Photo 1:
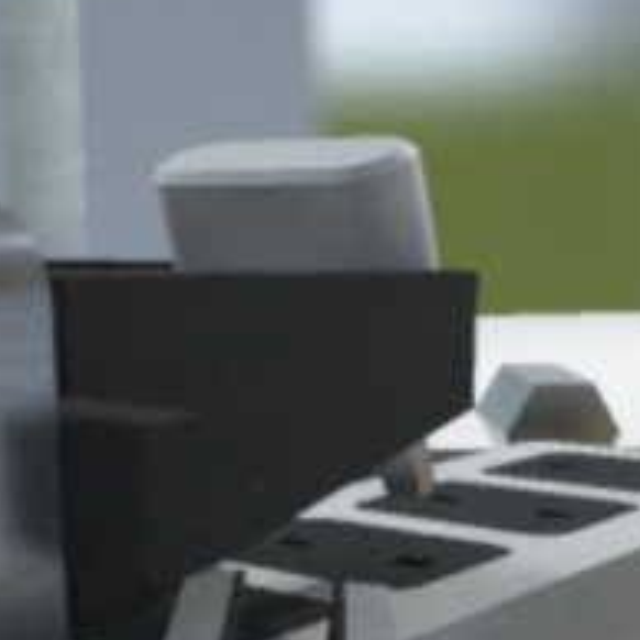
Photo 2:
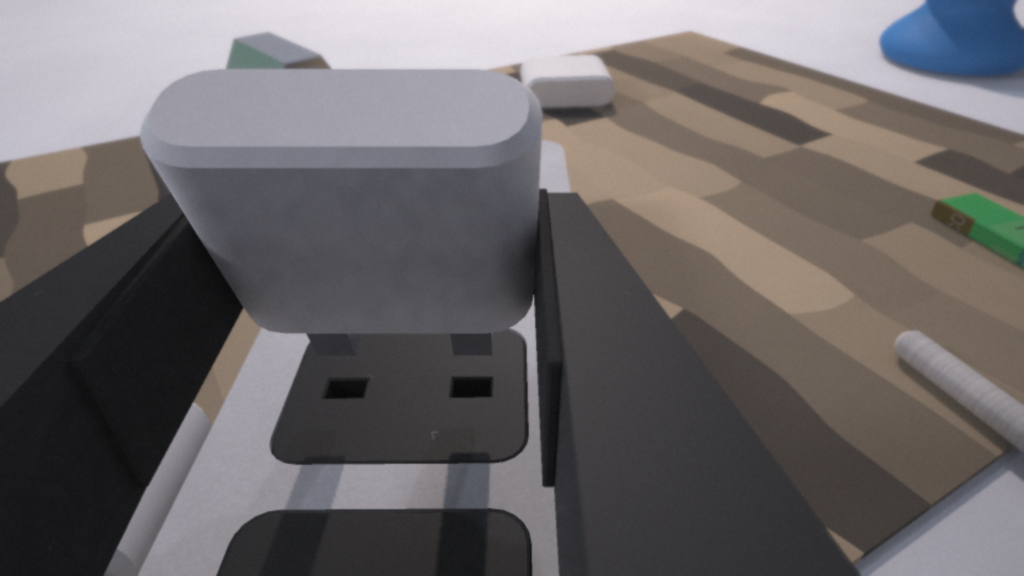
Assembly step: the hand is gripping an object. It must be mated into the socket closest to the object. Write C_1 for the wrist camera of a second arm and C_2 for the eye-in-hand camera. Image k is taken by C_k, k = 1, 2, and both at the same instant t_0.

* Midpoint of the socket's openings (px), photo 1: (349, 549)
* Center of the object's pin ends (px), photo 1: (348, 482)
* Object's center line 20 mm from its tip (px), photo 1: (321, 359)
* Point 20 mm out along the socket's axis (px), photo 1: (349, 417)
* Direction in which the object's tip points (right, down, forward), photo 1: [0.23, 0.85, 0.47]
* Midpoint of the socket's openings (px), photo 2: (408, 387)
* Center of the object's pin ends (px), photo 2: (406, 346)
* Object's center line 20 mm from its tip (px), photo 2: (386, 275)
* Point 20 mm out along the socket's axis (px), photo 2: (395, 295)
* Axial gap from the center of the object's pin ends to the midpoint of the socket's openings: 11 mm
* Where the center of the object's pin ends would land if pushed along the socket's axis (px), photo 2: (412, 392)
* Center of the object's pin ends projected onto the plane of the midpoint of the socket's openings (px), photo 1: (348, 552)

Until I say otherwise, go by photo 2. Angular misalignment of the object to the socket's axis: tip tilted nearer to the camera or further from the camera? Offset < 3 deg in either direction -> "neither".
Further

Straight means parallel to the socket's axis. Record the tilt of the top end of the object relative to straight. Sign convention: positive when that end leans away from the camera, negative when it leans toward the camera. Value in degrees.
-20°

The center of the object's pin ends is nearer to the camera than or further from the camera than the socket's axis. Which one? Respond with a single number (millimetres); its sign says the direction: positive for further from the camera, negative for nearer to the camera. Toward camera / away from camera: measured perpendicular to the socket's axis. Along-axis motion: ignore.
-1

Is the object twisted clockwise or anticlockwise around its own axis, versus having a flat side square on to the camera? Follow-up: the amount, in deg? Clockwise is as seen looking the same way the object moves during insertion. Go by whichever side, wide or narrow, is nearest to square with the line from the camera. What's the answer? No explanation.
Clockwise, 18 deg

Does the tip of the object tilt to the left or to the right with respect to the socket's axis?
Right

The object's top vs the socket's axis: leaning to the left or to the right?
Left

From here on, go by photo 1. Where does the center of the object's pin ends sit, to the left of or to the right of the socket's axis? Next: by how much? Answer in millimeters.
0 mm

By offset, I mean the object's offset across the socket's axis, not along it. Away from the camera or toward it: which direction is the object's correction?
Away from the camera.

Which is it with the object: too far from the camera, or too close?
Too close to the camera, 2 mm.
